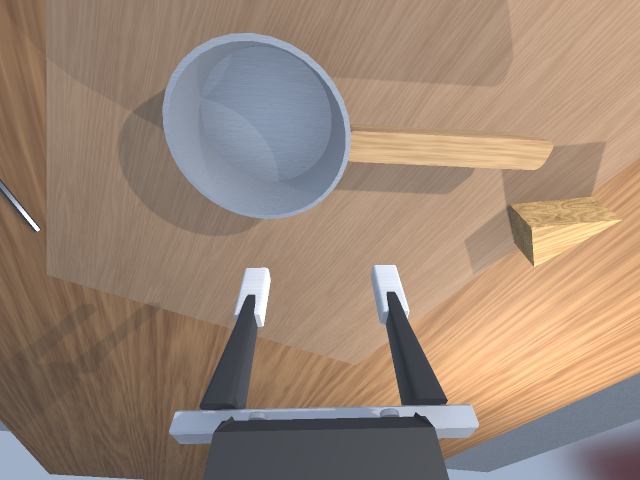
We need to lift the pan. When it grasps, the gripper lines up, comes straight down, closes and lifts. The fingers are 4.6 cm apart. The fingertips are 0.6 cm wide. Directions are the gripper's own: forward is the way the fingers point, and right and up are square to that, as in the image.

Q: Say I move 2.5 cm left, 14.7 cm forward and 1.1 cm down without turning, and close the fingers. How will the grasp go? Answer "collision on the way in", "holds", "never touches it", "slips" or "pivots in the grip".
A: collision on the way in

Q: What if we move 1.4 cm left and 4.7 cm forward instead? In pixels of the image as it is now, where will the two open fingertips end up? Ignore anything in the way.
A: (254, 214) and (334, 212)

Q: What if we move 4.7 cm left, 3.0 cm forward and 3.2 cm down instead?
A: (204, 276) and (281, 274)
